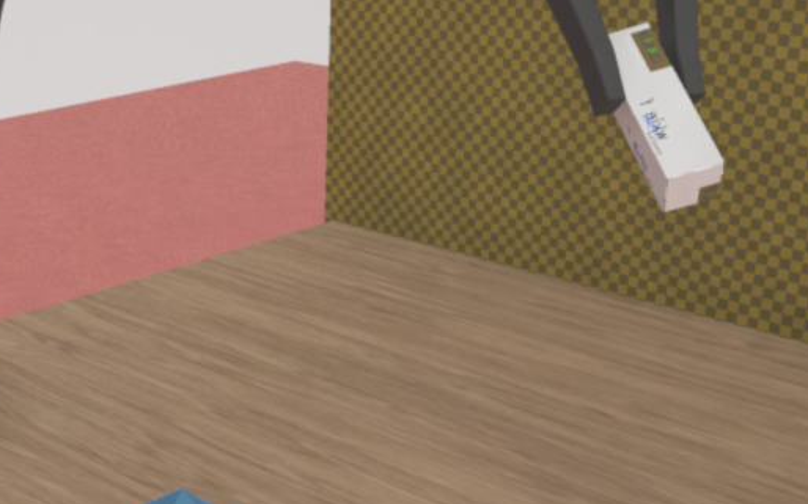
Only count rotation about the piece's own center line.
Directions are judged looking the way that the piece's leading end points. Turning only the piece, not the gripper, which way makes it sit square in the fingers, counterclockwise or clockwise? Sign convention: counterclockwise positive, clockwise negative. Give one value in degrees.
18

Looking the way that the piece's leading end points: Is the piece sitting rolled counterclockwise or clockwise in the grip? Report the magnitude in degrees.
18° clockwise

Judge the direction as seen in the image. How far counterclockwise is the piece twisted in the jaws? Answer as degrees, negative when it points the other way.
18

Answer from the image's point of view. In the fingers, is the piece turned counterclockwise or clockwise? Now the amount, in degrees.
18° counterclockwise
